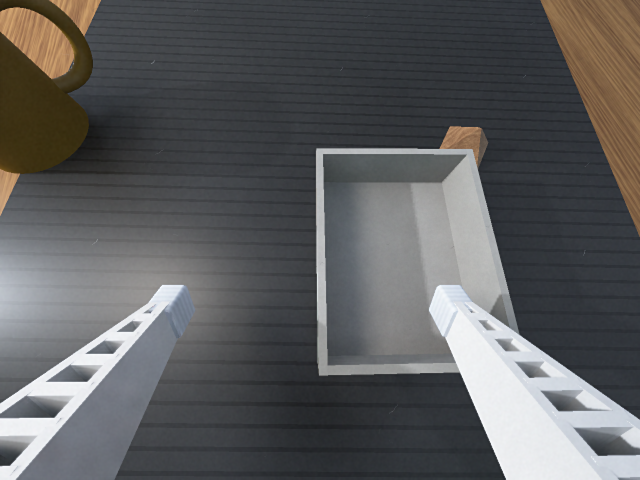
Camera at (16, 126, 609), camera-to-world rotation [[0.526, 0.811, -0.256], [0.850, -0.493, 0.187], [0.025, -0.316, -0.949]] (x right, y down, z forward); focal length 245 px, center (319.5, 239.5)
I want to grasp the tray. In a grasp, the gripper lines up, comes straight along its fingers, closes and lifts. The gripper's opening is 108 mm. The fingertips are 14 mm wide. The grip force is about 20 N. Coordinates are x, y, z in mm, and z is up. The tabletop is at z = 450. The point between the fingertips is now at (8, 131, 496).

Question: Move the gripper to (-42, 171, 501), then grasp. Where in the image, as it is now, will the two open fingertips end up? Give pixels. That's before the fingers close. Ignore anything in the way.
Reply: (222, 170) and (432, 172)

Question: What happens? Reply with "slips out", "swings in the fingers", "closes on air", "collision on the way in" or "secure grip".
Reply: closes on air

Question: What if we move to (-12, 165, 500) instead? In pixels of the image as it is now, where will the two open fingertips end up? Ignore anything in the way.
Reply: (239, 223) and (462, 224)

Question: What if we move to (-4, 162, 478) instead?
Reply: (251, 252) and (445, 253)
